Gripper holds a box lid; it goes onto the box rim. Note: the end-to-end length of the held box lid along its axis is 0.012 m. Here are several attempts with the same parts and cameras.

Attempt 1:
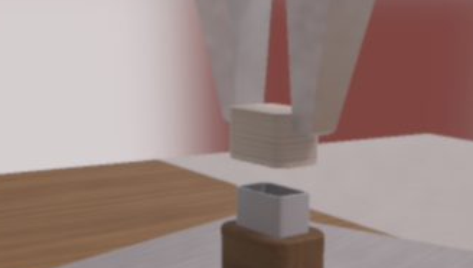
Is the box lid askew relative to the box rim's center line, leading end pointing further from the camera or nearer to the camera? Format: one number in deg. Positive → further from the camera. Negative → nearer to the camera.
0.0
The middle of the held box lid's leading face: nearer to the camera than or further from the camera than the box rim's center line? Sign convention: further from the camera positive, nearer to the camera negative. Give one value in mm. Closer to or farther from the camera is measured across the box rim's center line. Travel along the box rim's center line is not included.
0.0
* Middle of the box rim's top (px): x=272, y=189
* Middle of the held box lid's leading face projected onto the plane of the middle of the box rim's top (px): x=272, y=189
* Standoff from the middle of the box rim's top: 7.1 mm

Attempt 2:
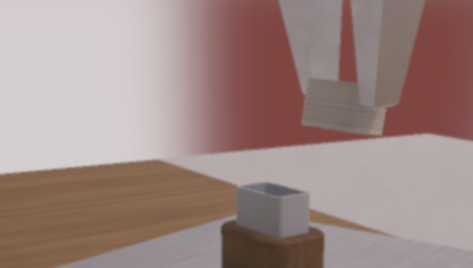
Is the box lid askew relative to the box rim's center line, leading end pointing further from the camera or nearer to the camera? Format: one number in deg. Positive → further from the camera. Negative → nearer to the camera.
-5.4
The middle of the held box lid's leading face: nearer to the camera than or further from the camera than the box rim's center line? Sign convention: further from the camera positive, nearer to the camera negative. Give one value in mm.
25.6
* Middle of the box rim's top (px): x=272, y=189
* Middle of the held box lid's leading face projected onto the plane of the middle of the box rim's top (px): x=339, y=171
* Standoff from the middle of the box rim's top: 11.3 mm

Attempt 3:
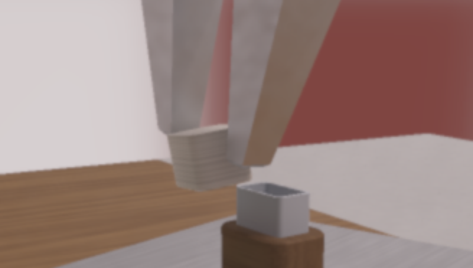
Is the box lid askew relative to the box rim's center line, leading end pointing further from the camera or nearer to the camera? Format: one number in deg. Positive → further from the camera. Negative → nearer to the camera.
-3.7
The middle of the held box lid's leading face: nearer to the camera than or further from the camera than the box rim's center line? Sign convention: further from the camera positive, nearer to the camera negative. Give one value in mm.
-9.5
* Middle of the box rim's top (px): x=272, y=189
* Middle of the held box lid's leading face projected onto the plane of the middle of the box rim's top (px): x=214, y=197
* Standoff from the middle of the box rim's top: 3.3 mm
